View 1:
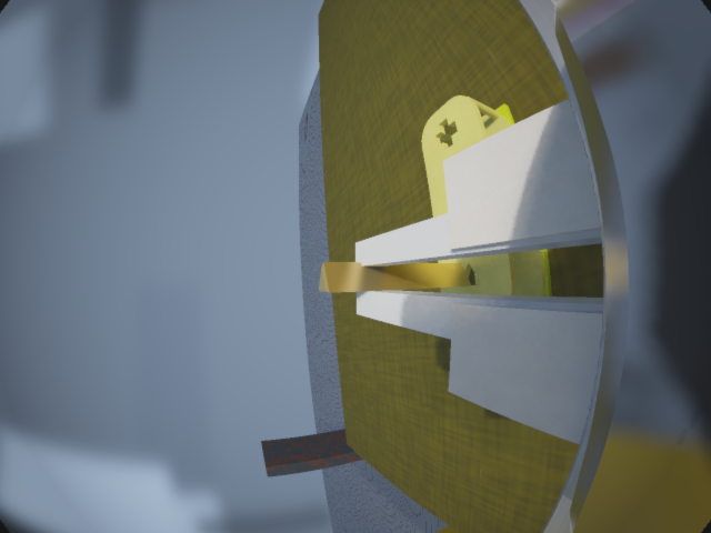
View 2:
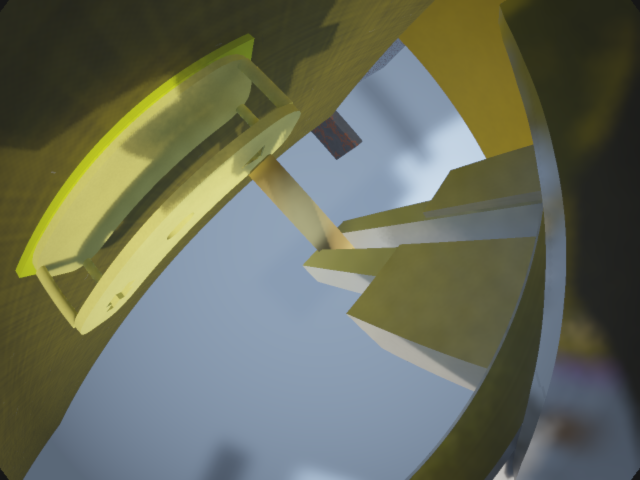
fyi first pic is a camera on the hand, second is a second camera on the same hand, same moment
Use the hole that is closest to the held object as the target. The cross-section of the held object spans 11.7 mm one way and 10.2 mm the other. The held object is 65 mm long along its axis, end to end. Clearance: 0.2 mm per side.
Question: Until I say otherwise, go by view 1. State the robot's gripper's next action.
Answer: Turn the held object 6° counterclockwise, as seen from its back end. Move the held object 1 mm towards the camera. Then slide it straight in.
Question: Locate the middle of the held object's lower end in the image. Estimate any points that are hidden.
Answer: [463, 278]
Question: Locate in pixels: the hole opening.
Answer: [469, 277]
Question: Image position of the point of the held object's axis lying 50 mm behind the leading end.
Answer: [363, 281]
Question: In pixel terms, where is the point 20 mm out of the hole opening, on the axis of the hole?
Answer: [436, 278]
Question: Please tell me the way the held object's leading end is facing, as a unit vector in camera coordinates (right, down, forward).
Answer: [0.92, 0.00, 0.39]
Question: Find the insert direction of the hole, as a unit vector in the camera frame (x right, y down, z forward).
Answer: [0.92, 0.00, 0.39]
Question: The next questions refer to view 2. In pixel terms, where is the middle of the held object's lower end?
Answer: [260, 163]
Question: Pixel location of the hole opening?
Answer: [255, 156]
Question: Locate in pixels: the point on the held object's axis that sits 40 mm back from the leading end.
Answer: [328, 238]
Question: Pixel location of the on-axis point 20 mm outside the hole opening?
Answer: [290, 195]
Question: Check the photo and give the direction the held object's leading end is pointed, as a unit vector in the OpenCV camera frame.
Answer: [-0.65, -0.72, -0.24]
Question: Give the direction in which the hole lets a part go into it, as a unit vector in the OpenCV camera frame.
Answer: [-0.65, -0.72, -0.24]
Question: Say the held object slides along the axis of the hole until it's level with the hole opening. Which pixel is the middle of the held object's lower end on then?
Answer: [255, 157]
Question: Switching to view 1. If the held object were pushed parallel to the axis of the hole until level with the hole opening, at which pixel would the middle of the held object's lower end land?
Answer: [467, 277]
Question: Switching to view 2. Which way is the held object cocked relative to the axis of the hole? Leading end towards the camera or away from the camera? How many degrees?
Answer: 0°
